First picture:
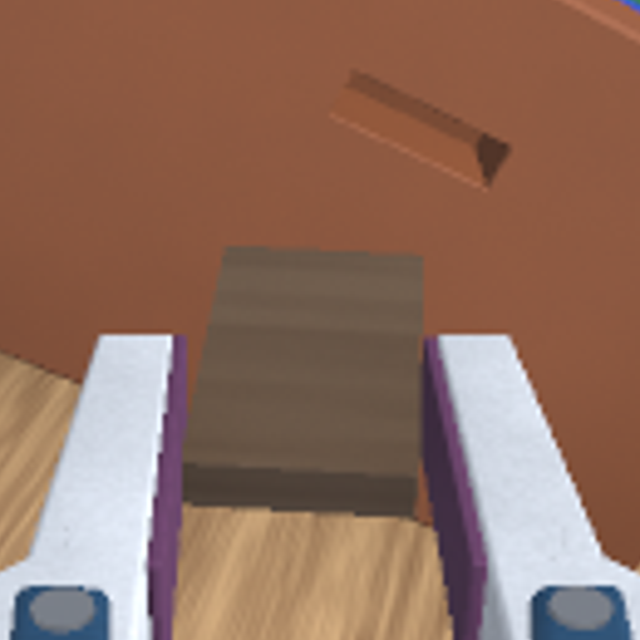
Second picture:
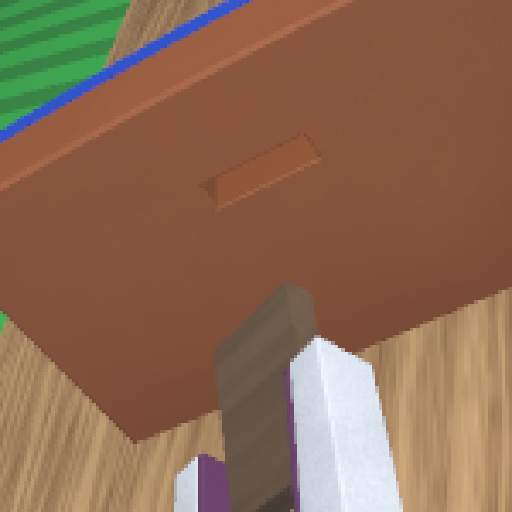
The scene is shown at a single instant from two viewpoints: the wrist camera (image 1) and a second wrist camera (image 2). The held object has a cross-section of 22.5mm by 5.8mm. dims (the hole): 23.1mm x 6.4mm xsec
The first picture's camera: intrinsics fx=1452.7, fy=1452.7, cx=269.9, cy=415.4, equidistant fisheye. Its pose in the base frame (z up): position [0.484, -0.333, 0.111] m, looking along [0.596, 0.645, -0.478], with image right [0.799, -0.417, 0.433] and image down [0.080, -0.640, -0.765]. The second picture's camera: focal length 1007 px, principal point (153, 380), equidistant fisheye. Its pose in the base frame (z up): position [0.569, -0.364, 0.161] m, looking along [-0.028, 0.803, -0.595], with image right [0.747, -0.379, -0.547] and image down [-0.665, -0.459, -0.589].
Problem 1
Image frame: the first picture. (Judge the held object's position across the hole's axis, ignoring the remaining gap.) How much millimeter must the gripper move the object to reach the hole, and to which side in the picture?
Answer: 14.0 mm to the right

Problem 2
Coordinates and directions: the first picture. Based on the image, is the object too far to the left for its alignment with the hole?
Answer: Yes

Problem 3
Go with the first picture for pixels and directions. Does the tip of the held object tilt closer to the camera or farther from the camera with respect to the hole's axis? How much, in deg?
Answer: closer, 7 degrees

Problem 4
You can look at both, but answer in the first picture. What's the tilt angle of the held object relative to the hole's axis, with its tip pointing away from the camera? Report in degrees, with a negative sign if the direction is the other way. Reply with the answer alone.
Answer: -7

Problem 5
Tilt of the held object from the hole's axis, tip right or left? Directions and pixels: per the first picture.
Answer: right

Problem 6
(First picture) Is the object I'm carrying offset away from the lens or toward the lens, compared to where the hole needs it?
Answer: It's offset away from the lens.

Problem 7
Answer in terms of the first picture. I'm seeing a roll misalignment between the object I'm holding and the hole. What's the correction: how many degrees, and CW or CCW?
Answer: 25° CW

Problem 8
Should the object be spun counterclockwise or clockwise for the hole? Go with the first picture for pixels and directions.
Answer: Clockwise

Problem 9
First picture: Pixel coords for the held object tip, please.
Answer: (323, 270)

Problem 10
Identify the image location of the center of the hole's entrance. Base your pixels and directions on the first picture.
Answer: (421, 130)

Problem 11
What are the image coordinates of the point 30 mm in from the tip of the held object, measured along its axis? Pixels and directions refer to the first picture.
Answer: (304, 440)

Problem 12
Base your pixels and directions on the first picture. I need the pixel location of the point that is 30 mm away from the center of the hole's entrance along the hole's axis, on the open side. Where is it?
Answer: (443, 225)

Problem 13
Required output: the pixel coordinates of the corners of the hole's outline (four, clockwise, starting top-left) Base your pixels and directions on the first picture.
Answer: (353, 71), (510, 147), (486, 188), (330, 114)

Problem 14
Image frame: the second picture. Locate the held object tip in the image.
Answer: (260, 321)

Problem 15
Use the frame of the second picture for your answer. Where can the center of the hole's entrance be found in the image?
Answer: (260, 172)

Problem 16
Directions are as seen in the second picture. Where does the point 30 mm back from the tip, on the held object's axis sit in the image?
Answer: (281, 461)

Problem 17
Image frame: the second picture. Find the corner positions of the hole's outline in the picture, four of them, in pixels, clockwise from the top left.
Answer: (201, 186), (305, 134), (320, 158), (217, 208)

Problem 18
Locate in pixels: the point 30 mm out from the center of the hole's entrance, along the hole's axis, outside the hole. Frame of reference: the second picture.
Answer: (270, 271)

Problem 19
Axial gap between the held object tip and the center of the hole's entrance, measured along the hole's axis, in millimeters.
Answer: 26.6 mm

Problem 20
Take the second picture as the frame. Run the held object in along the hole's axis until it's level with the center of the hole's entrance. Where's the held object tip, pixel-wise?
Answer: (253, 232)

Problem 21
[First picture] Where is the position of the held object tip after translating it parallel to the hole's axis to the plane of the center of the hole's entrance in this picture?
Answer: (319, 181)
